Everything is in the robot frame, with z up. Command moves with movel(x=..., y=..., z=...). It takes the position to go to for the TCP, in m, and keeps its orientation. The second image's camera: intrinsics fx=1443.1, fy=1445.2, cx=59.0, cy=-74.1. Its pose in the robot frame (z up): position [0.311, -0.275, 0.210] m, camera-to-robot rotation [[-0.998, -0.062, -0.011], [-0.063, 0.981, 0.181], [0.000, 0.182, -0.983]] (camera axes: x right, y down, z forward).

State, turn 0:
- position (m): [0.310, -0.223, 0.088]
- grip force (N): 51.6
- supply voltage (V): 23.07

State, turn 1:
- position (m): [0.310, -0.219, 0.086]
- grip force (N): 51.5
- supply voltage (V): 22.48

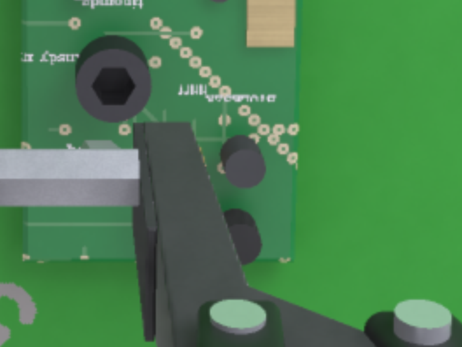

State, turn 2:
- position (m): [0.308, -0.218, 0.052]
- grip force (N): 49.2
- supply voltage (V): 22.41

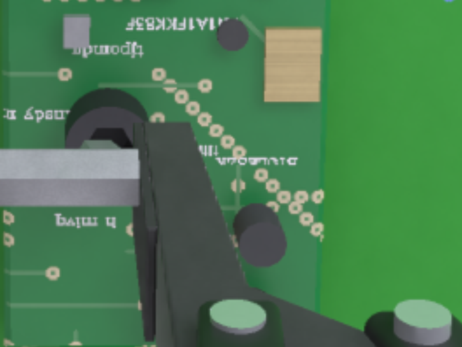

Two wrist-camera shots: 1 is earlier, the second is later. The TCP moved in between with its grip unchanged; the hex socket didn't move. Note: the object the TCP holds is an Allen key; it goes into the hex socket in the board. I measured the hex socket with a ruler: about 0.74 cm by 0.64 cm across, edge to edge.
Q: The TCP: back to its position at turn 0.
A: movel(x=0.310, y=-0.223, z=0.088)
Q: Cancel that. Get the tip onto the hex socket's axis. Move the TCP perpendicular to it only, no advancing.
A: movel(x=0.306, y=-0.216, z=0.052)
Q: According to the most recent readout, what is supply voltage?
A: 22.41 V
